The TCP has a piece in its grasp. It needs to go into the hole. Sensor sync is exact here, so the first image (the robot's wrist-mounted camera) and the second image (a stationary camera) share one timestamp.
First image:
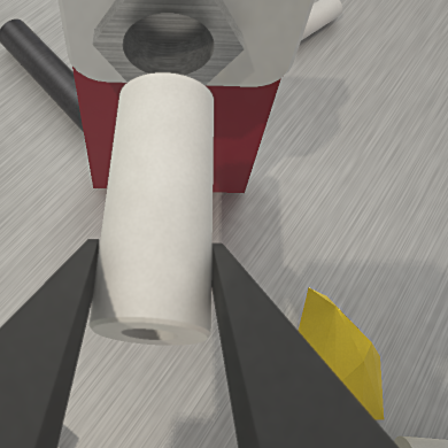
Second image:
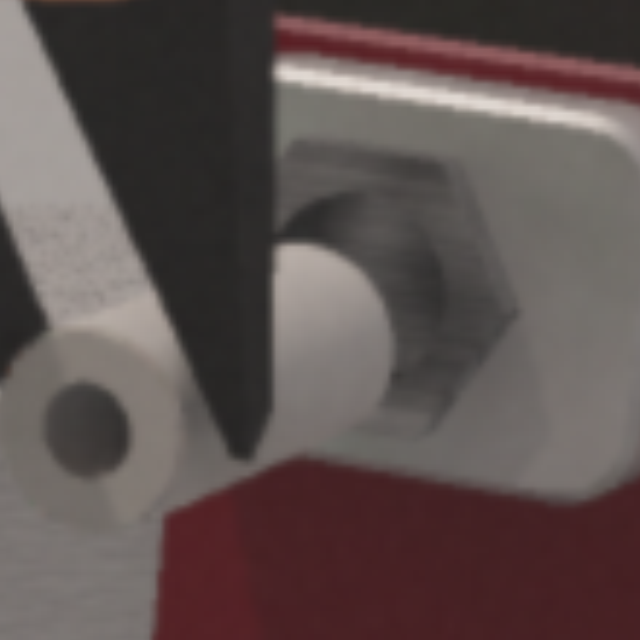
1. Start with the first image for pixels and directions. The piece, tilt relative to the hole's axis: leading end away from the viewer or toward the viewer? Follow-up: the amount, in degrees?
Toward, 3°
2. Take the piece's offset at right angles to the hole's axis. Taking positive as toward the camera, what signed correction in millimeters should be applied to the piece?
+5 mm
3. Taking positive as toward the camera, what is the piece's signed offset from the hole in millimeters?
-5 mm
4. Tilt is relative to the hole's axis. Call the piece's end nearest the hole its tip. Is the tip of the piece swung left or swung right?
It's swung right.
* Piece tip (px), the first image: [166, 101]
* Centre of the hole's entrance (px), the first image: [168, 47]
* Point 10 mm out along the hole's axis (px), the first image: [167, 74]
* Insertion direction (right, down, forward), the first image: [0.03, -0.80, 0.61]
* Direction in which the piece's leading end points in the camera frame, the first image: [0.07, -0.83, 0.56]
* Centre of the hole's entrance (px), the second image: [353, 289]
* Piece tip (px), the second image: [303, 342]
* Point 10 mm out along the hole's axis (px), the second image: [323, 298]
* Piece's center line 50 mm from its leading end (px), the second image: [120, 417]
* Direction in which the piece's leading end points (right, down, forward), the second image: [0.43, -0.14, 0.89]
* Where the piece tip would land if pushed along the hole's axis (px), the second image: [349, 327]
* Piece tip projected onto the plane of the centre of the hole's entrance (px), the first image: [167, 59]
